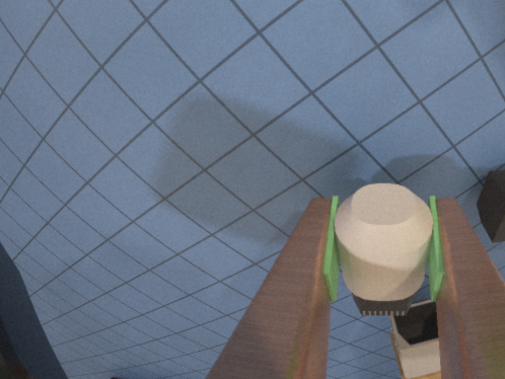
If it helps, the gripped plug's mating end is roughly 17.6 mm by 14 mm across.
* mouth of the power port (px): [423, 322]
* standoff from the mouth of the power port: 26.0 mm
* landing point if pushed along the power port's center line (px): [391, 329]
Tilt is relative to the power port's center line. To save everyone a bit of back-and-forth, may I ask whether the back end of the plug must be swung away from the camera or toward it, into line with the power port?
Away
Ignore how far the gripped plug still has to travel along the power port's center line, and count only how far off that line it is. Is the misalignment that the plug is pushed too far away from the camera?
No
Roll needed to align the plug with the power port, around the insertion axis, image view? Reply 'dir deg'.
ccw 12
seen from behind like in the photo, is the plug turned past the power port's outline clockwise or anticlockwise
clockwise
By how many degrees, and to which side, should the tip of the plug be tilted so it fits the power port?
6° to the right
